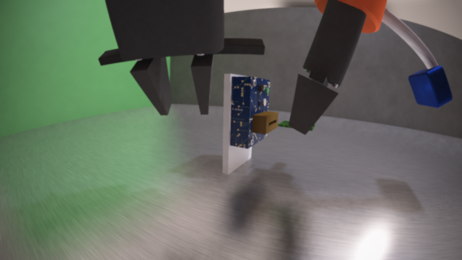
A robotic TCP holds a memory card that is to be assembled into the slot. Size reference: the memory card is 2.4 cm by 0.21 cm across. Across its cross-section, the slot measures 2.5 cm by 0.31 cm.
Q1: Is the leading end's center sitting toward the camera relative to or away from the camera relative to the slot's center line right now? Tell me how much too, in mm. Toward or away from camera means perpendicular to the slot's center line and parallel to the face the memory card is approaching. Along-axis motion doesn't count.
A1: Unclear from this view: somewhere between 7.0 mm toward and 8.0 mm away. I'd look again from closer, or from another side.
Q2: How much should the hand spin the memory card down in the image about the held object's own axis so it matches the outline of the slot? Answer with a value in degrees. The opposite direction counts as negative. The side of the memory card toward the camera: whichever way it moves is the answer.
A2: 0
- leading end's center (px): [281, 123]
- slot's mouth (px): [272, 122]
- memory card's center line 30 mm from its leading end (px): [311, 127]
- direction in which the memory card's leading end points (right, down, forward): [-0.86, -0.14, 0.49]
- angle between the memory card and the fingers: 69°
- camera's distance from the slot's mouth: 19.0 cm
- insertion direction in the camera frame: [-0.86, -0.14, 0.48]
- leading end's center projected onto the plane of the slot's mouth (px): [272, 122]
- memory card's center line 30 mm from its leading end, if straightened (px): [311, 127]
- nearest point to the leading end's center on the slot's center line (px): [281, 123]
